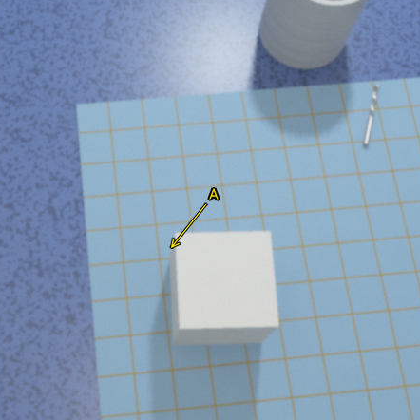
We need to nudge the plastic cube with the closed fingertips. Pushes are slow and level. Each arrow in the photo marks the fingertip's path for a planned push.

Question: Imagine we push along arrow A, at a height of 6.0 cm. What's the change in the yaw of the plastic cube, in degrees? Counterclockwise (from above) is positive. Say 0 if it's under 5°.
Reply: 26
